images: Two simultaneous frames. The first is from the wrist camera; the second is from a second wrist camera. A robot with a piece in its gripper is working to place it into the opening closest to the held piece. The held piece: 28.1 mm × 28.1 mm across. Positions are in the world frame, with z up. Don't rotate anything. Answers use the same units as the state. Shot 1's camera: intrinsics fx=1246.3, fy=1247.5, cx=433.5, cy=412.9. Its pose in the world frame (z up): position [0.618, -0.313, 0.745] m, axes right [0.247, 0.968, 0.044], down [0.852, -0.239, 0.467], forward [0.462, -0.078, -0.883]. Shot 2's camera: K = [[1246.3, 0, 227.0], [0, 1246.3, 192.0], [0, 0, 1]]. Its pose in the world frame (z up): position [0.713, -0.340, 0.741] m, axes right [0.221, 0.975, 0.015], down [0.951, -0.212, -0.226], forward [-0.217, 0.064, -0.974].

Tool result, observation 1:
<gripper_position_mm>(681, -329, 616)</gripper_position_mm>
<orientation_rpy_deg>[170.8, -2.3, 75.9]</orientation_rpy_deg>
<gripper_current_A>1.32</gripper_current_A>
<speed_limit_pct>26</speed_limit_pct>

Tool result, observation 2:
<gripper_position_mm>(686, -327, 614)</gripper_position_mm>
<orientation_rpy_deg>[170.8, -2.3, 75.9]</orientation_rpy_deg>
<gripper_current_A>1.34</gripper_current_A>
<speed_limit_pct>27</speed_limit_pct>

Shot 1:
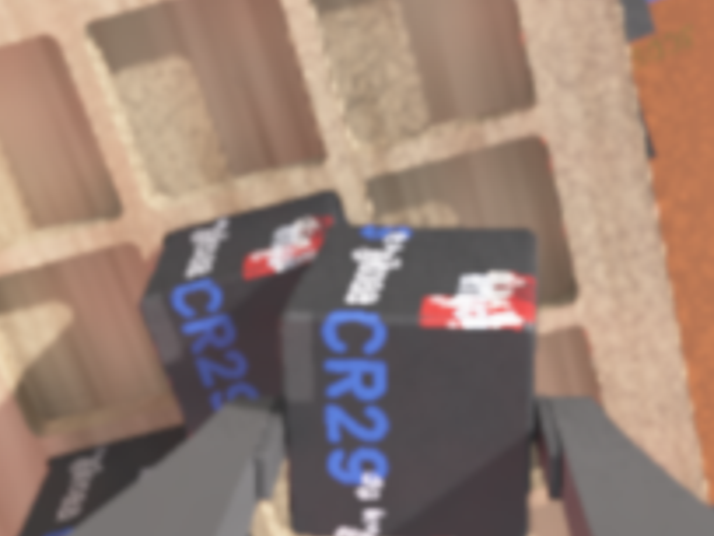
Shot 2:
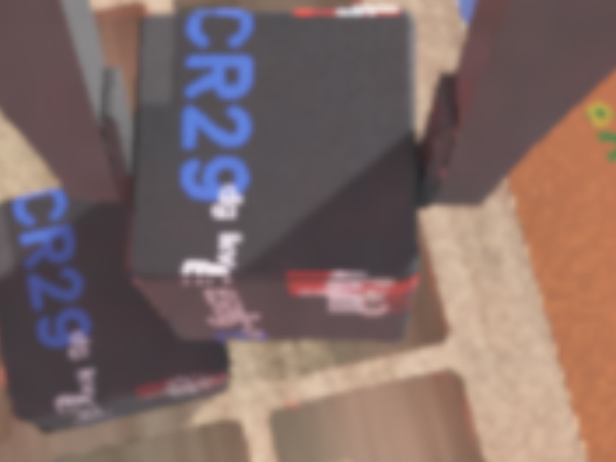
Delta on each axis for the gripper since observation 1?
(5, 2, -2)
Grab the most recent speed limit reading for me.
27%
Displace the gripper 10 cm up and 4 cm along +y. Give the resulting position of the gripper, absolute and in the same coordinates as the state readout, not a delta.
(686, -287, 714)
